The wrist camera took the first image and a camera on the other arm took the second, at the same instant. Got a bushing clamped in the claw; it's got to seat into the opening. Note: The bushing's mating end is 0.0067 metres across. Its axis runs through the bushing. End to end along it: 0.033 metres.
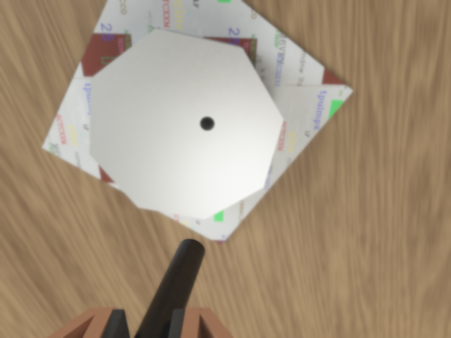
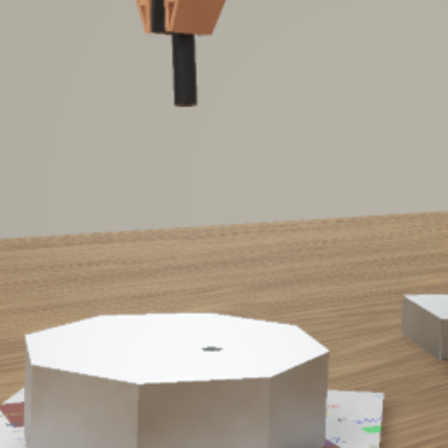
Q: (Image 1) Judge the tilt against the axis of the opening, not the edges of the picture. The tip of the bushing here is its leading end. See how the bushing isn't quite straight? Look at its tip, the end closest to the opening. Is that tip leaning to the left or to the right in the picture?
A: Right

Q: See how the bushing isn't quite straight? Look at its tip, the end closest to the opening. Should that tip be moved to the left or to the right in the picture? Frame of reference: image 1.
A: Left

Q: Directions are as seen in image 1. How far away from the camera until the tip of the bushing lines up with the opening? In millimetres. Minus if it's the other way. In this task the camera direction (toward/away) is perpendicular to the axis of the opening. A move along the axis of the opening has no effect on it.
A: -10.6

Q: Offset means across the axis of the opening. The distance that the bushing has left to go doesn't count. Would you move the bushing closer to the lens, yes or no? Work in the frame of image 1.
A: Yes

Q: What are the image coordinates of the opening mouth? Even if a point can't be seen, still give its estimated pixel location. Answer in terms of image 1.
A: [207, 123]

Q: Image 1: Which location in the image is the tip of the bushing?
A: [191, 249]

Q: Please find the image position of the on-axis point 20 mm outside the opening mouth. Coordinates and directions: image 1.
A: [204, 137]

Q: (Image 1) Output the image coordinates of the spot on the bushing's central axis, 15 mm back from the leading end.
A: [170, 300]

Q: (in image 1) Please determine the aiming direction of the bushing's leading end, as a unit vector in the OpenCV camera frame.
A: [0.17, -0.41, 0.89]

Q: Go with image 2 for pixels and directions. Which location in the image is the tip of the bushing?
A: [185, 105]

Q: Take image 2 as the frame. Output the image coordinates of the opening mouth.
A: [211, 349]

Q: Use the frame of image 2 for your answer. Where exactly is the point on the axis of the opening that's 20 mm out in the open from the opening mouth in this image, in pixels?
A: [214, 284]

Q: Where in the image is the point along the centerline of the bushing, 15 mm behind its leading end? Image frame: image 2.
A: [183, 54]

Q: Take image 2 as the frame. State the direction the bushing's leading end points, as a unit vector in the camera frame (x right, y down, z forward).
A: [0.05, 1.00, -0.05]

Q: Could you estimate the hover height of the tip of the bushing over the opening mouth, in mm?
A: 73.5 mm

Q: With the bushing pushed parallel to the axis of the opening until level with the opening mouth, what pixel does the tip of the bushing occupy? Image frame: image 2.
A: [178, 352]

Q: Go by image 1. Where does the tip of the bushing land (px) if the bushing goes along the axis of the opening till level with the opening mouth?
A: [208, 145]
